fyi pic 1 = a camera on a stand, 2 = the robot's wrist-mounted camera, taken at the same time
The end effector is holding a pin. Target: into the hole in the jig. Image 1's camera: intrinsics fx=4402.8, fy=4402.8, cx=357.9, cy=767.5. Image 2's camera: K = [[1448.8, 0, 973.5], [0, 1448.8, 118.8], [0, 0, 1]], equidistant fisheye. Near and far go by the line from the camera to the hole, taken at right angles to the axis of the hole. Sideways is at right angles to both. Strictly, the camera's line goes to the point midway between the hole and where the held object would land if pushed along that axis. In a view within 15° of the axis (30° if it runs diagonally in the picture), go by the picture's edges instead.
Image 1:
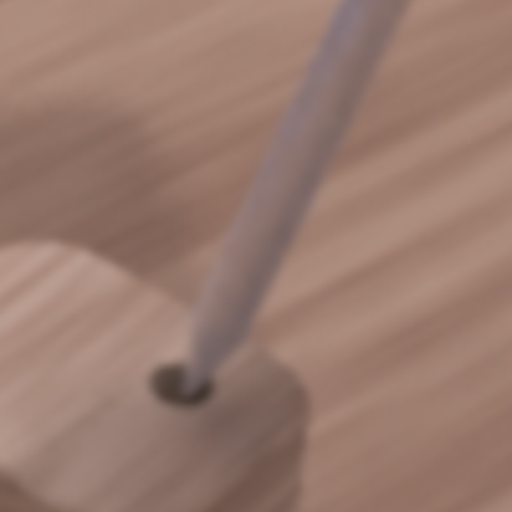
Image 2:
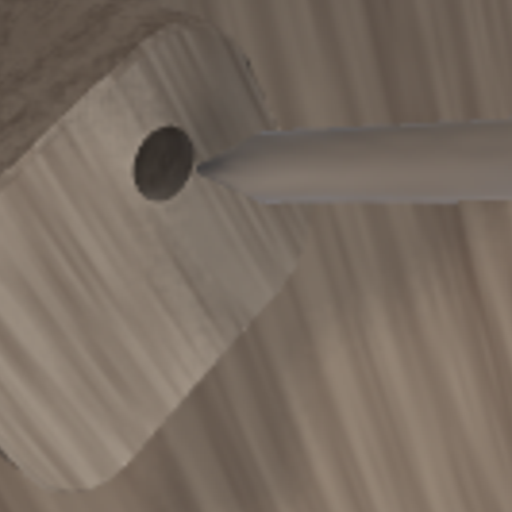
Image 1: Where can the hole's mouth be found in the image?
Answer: (181, 384)
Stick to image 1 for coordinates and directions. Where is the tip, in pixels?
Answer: (186, 393)
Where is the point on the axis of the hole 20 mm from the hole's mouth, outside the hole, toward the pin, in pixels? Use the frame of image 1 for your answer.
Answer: (195, 217)
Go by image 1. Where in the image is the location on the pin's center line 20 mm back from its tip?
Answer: (265, 231)
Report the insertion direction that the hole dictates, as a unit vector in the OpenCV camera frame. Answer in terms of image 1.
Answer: [-0.09, 0.69, 0.71]
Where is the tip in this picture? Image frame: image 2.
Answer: (199, 169)
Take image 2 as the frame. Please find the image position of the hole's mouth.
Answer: (164, 164)
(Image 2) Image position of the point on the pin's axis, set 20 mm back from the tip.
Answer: (366, 164)
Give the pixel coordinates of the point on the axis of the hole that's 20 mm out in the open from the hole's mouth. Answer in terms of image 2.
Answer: (320, 239)
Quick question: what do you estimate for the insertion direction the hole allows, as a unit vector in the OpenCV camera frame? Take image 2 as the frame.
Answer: [-0.90, -0.26, 0.34]
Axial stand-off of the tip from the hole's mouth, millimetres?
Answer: 1.4 mm
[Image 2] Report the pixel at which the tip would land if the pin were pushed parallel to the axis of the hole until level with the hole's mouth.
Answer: (190, 164)
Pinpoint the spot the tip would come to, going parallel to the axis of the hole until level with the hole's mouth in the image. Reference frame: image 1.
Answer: (185, 404)
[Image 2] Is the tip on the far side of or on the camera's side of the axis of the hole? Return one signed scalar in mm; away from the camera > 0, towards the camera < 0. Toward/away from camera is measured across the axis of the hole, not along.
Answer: 2.7
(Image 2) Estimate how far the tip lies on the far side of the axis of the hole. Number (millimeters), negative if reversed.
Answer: 2.7
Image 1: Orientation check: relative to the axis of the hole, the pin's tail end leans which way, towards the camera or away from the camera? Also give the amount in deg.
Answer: 3° away
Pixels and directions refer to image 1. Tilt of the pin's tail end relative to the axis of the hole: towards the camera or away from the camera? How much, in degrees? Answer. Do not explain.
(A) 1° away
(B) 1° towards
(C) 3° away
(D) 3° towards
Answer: C
